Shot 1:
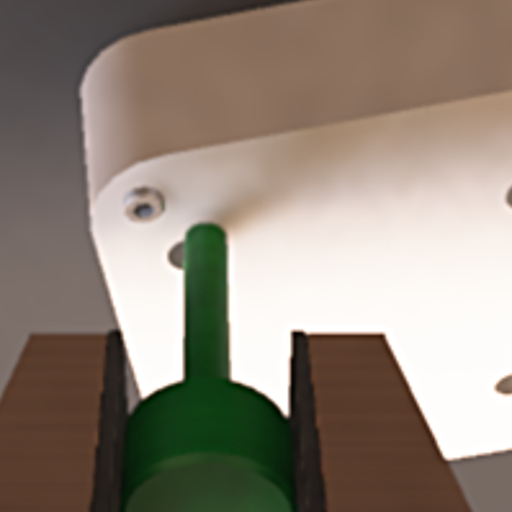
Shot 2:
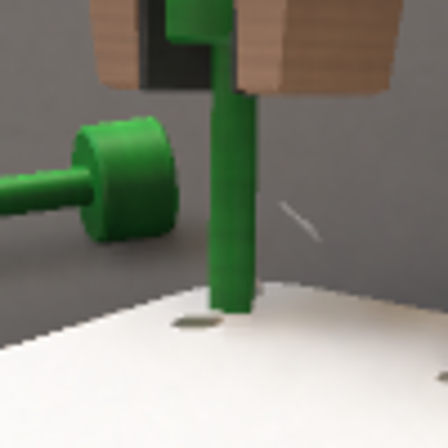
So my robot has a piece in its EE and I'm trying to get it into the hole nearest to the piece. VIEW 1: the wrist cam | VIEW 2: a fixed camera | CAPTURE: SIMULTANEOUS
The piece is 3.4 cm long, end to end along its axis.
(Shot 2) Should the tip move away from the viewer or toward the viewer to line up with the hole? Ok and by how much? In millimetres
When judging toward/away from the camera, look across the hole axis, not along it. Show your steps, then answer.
Shot 2: tip at (230, 311), hole at (198, 322)
Shot 1: tip at (205, 239), hole at (191, 254)
Let g be the gap along the axis, d the offset away from shot 2's camera, and s the offset to the right in shot 2
s ≈ 3.1 mm
In shot 2 it looks 0.8 mm out along the axis: 0.96 g + 0.26 d = 0.8
In shot 1 it looks 1.6 mm across the axis (right is positive): -0.75 d + 0.66 s = 1.6
Solving: g = 0.7 mm, d = 0.6 mm
Final answer: 0.6 mm toward
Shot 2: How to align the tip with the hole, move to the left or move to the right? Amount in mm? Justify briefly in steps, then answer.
Tip at (230, 311), hole at (198, 322)
Gap along the axis ≈ 0.6 mm
Pushed straight in, it lands at (231, 318)
Its miss has a component of 33.2 px to the right
Scale that way ≈ 10.78 px/mm
Offset = 33.2 / 10.78 = 3.1 mm
Final answer: 3.1 mm left
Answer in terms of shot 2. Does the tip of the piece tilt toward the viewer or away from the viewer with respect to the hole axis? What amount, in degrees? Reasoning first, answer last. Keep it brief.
If it were straight, the piece would be seen about 75° from end-on
It's seen about 87° from end-on
Its tail end leans 87 - 75 = 12° away from the viewer, so its tip points toward the viewer
Final answer: 12 degrees toward
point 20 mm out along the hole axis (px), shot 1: (218, 429)
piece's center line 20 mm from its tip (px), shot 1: (207, 387)
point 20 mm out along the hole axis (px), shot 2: (183, 112)
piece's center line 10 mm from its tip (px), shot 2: (233, 204)
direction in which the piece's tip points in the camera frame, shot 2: [-0.02, 1.00, 0.02]
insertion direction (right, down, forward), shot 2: [0.05, 0.97, 0.23]
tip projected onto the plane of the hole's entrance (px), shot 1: (205, 234)
